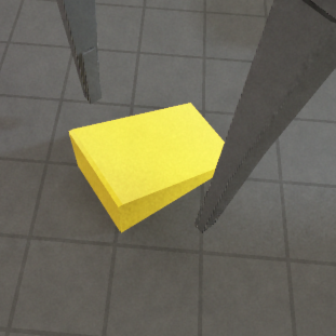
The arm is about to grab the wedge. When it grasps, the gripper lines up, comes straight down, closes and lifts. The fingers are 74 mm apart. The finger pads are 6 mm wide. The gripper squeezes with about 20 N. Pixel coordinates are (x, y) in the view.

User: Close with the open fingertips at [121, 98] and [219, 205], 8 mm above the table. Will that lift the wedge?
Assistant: Yes.
